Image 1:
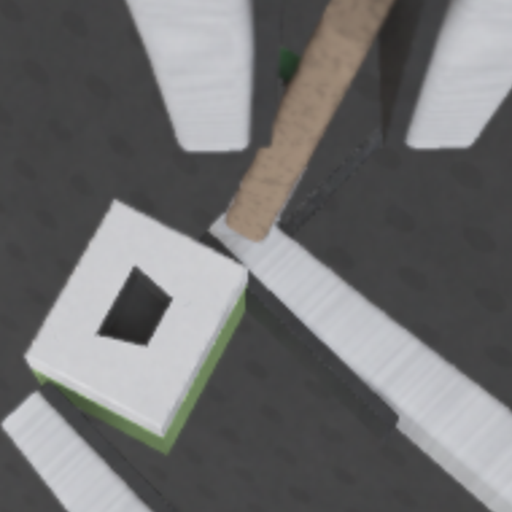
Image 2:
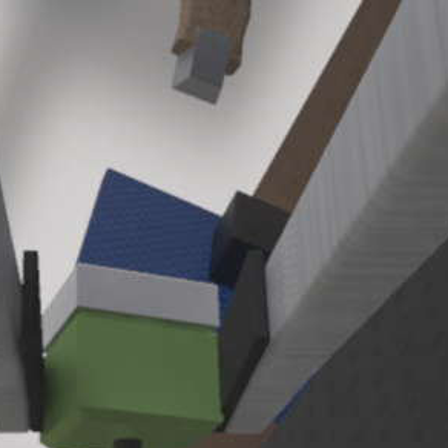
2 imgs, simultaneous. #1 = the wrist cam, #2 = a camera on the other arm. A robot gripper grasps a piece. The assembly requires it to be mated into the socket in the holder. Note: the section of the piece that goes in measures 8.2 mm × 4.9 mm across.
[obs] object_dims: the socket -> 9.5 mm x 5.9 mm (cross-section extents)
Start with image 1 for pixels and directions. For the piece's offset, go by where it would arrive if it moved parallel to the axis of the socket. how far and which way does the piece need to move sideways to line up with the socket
14 mm left
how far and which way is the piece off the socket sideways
14 mm right
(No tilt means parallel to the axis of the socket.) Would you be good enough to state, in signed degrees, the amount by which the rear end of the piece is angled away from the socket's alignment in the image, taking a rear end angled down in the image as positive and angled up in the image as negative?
-6°
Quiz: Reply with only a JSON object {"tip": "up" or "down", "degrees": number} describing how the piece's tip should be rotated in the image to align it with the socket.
{"tip": "up", "degrees": 6}
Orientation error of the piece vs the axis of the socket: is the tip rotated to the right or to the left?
left
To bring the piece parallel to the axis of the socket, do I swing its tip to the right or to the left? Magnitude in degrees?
right, 10°
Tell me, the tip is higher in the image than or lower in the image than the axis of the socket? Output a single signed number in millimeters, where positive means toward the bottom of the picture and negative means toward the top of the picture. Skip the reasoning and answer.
-3
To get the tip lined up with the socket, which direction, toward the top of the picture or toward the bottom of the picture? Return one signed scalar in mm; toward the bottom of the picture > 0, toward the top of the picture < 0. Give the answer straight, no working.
3
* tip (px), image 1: (254,212)
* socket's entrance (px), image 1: (137,311)
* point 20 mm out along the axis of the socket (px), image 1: (128,270)
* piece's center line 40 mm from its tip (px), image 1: (348,29)
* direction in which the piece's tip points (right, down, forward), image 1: [-0.17, 0.38, 0.91]
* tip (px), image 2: (199,89)
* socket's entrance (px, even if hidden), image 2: (125,299)
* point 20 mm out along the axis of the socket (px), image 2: (124,189)
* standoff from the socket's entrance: 34 mm
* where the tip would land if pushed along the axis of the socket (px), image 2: (206,277)
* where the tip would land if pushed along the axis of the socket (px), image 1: (249,290)
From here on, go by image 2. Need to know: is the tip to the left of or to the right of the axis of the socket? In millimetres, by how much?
right, 13 mm
